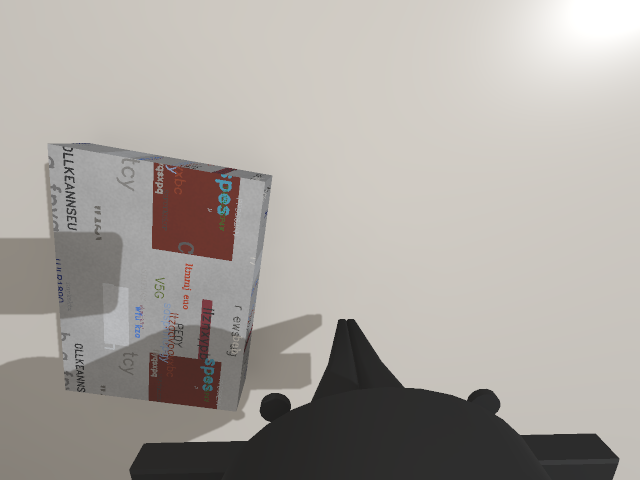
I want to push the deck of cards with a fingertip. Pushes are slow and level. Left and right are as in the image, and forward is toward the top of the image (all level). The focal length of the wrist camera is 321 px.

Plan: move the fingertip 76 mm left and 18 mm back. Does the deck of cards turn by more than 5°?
Yes
